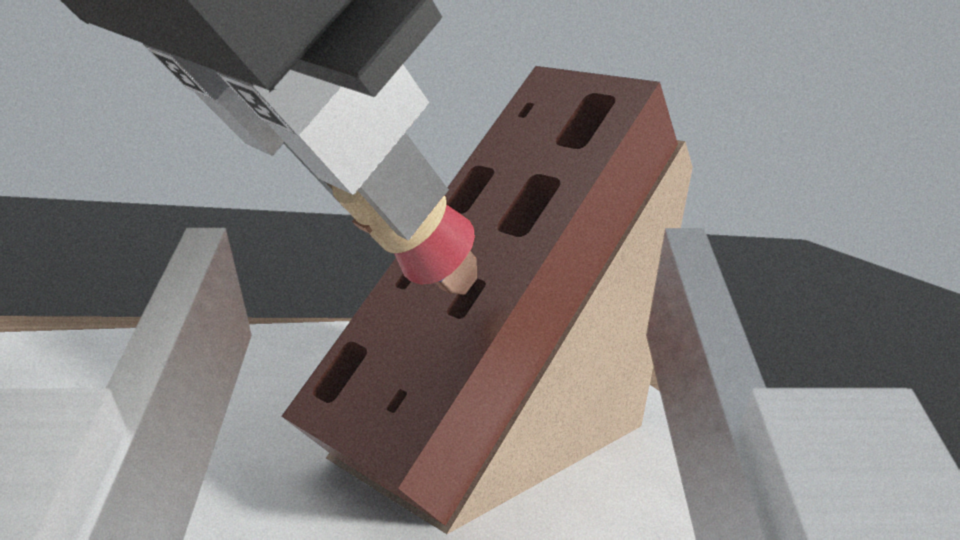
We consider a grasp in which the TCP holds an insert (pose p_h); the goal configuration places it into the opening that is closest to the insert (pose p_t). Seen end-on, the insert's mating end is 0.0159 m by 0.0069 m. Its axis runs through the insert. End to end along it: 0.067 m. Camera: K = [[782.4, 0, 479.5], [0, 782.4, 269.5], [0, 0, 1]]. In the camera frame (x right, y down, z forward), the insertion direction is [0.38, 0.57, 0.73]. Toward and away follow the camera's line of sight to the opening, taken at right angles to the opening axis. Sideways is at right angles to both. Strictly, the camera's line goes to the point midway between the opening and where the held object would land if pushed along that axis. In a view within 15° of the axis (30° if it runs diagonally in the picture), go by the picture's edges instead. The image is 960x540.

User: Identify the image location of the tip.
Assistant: [467, 284]
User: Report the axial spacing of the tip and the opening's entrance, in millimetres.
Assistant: 12
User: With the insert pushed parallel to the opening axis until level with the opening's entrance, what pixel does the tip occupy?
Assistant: [480, 302]
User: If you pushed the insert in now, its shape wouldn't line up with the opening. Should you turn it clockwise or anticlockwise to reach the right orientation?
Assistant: Turn it anticlockwise.
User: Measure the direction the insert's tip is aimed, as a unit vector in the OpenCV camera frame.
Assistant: [0.42, 0.53, 0.73]
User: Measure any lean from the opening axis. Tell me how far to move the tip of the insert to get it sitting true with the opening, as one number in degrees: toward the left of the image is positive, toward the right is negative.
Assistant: 3.2°
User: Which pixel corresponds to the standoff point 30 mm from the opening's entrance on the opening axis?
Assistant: [432, 250]
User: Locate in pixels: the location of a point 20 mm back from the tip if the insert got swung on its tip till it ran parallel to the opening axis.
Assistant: [444, 251]
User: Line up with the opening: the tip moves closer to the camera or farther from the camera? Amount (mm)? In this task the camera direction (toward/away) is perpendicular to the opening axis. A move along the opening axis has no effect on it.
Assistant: 6 mm farther
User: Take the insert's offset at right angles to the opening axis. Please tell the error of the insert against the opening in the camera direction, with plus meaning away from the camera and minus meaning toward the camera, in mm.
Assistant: -6 mm
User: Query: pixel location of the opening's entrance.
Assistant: [466, 297]
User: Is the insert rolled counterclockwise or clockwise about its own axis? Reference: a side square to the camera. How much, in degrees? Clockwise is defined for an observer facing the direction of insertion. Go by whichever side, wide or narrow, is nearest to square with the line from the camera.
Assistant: 16.9° counterclockwise
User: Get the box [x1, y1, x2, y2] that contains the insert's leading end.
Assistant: [457, 273, 477, 295]
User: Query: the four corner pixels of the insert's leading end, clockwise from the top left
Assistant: [470, 273], [477, 277], [464, 295], [457, 291]
